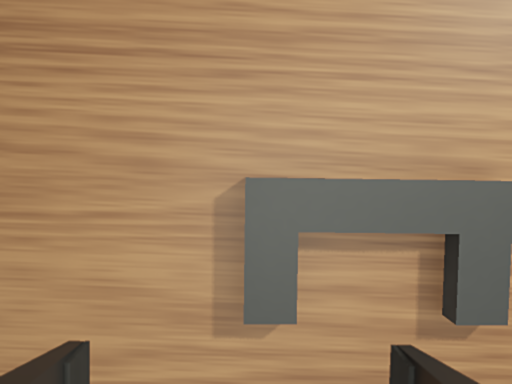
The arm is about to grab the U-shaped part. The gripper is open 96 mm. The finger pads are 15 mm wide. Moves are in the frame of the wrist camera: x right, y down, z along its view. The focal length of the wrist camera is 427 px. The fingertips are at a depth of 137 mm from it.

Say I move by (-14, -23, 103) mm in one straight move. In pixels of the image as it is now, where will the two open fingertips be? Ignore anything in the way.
(137, 247) and (308, 250)

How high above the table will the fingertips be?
-5 mm

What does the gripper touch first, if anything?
The table

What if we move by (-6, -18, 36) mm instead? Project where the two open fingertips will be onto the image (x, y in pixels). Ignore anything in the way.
(111, 282) and (348, 285)

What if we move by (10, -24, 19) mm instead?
(137, 274) and (399, 278)

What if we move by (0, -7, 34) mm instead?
(123, 310) and (363, 314)

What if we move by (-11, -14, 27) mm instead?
(89, 296) and (339, 300)
